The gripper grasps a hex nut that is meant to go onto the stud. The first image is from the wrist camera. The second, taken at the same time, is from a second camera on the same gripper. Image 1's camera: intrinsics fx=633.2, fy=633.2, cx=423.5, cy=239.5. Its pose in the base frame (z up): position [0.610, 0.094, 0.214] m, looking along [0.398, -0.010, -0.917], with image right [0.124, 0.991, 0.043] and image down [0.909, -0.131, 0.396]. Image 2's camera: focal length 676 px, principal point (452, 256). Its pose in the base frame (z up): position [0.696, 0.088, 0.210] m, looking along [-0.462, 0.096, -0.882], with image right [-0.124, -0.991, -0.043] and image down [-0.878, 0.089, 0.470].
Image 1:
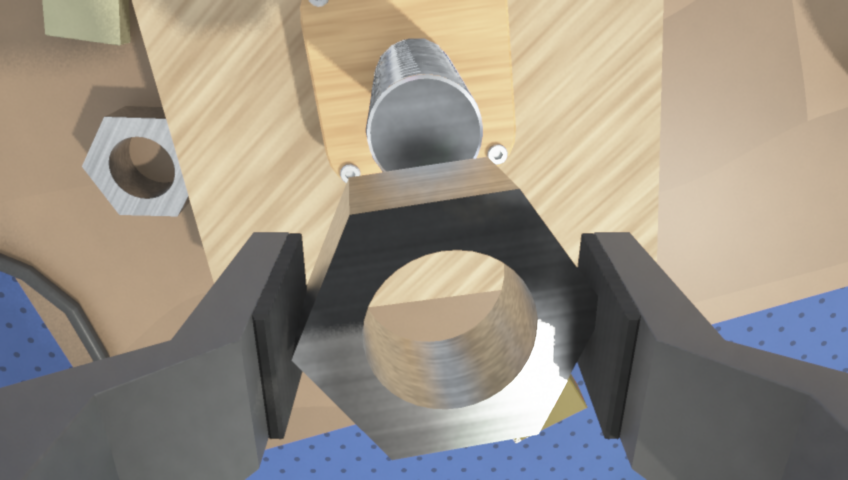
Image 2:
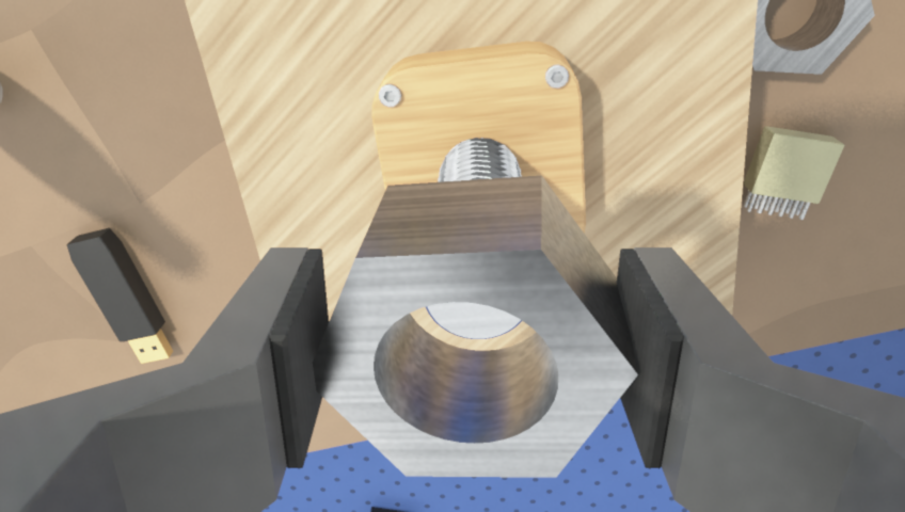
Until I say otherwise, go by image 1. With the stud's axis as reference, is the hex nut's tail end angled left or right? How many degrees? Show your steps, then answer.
Leading end at (432, 276)
10 mm back along its center line: (443, 307)
If it were straight, that would be at (437, 312)
The difference has a component of 6.4 px right
At about 7.94 px/mm, that's 6.4 / 7.94 = 0.8 mm
Its tail end leans asin(0.8 / 10) = 5° that way, so its leading end points left
Answer: Right, 5°
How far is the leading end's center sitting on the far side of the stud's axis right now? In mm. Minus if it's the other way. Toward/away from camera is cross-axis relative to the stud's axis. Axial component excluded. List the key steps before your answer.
Image 1: leading end at (432, 276), stud at (425, 134)
Image 2: leading end at (477, 290), stud at (477, 295)
Let g be the gap along the axis, d the offset away from image 1's camera, and s the offset to the right in image 1
s ≈ -2.0 mm
In image 1 it looks 19.6 mm out along the axis: 0.24 g + 0.97 d + 0.04 s = 19.6
In image 2 it looks -0.7 mm out along the axis: 0.52 g - 0.85 d + 0.12 s = -0.7
Solving: g = 23.0 mm, d = 14.6 mm
Answer: 14.6
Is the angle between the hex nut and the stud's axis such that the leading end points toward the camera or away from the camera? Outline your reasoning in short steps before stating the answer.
Leading end at (432, 276)
10 mm back along its center line: (443, 307)
If it were straight, that would be at (437, 312)
The difference has a component of 4.0 px toward the camera
At about 6.92 px/mm, that's 4.0 / 6.92 = 0.6 mm
Its tail end leans asin(0.6 / 10) = 3° that way, so its leading end points away from the camera
Answer: Away
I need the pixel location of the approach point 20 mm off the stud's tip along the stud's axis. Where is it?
(432, 170)
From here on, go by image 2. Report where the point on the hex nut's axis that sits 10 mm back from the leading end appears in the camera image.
(470, 337)
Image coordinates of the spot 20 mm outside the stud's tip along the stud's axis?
(476, 366)
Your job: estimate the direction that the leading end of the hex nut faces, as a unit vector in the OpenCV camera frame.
[0.11, -0.53, 0.84]
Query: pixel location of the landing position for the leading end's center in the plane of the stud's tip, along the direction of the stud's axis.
(479, 217)
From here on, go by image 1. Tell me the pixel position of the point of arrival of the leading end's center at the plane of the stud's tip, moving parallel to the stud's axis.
(425, 217)
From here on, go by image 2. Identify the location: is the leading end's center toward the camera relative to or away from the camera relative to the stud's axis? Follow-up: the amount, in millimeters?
Toward, 14.7 mm
